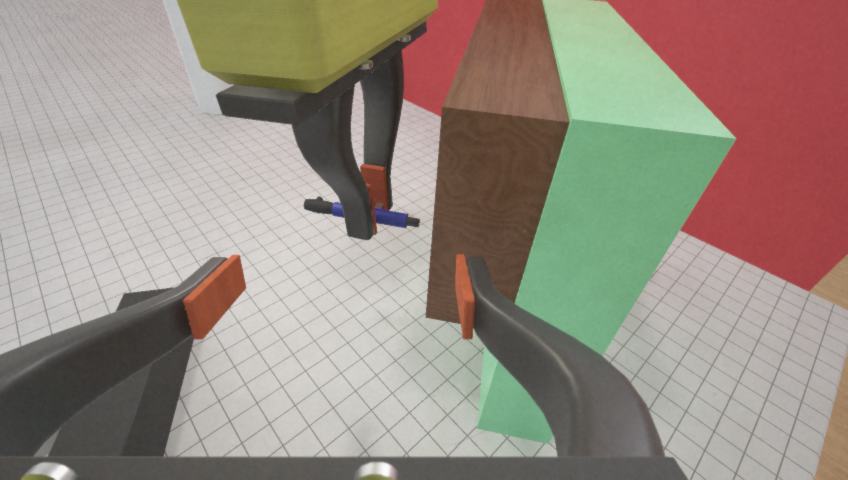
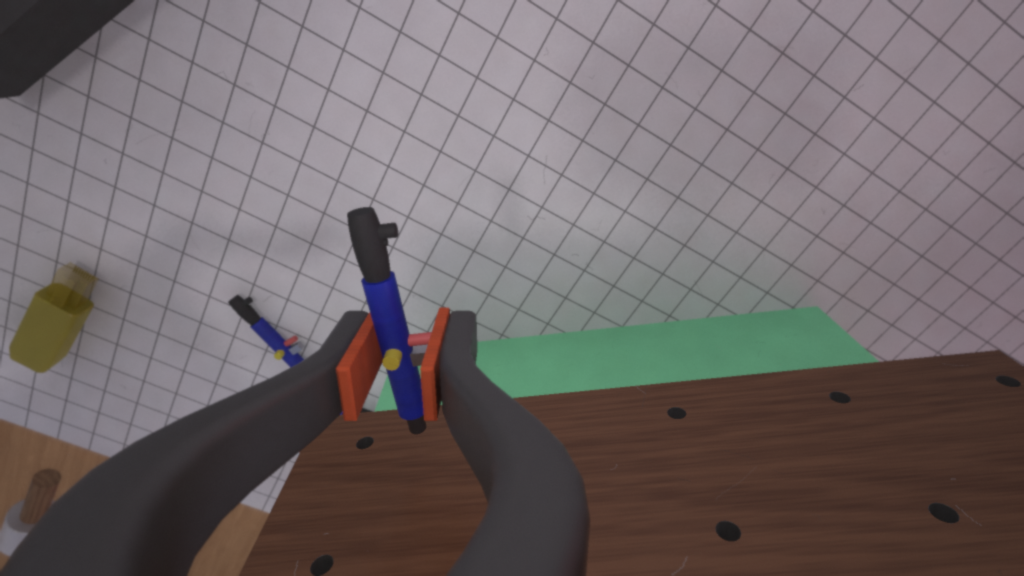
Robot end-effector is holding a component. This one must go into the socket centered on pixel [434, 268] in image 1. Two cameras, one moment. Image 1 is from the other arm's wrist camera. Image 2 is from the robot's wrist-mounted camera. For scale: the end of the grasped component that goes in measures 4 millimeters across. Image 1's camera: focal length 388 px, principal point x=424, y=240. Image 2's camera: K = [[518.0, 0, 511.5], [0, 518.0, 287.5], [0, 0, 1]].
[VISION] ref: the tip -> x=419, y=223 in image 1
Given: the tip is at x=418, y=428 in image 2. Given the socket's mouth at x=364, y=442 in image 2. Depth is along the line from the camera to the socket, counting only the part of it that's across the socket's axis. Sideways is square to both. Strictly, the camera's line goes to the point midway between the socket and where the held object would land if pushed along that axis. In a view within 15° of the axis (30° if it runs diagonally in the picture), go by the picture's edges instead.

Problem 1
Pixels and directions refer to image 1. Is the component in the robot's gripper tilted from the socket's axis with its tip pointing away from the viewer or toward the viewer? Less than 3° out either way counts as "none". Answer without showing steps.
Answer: none
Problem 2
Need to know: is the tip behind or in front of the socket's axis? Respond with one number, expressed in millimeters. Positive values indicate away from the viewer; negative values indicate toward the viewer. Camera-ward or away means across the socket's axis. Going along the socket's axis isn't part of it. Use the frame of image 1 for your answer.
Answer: 7.2
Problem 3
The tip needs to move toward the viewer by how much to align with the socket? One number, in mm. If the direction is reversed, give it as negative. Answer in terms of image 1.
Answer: 7.2
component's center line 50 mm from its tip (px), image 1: x=311, y=205
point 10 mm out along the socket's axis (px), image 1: x=410, y=264
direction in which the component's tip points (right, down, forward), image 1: [0.98, 0.17, -0.11]
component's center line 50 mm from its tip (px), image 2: x=363, y=224
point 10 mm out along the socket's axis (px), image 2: x=354, y=412
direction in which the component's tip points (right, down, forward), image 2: [0.12, 0.88, 0.45]
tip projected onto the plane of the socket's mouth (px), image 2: x=426, y=461
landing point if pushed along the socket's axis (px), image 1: x=442, y=226
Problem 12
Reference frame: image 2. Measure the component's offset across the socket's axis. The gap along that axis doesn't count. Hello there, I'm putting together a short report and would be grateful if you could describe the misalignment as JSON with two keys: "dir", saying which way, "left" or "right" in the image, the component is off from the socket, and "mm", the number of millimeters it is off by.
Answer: {"dir": "right", "mm": 12.7}
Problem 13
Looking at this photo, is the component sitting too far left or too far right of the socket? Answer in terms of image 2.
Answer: It's sitting too far right.
